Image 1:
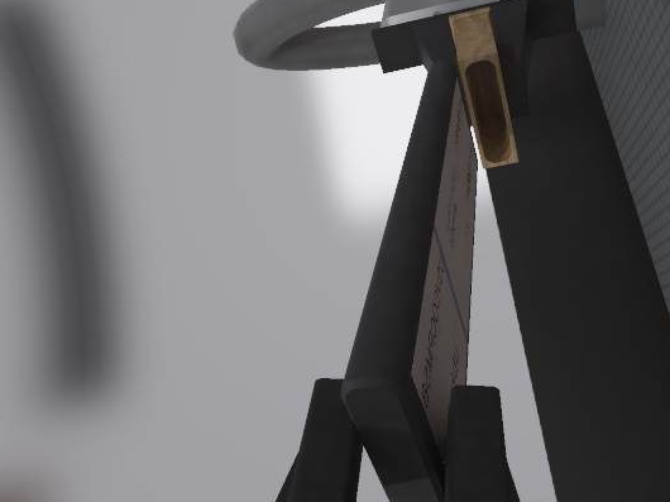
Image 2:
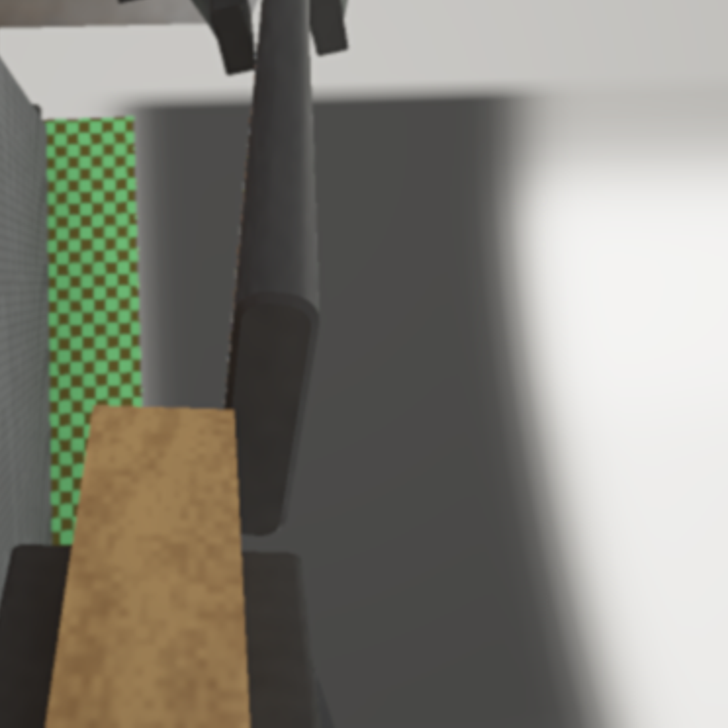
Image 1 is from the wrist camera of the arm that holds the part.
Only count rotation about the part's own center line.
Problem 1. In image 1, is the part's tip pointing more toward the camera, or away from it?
Away
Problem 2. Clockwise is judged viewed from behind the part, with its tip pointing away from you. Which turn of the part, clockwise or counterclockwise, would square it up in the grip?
Clockwise
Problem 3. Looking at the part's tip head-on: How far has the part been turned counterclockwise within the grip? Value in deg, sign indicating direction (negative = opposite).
-16.8
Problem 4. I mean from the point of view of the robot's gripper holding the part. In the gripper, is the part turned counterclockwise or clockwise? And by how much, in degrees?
Counterclockwise, 16.8 deg
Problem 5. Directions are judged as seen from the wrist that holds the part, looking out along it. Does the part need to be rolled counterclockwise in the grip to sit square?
No
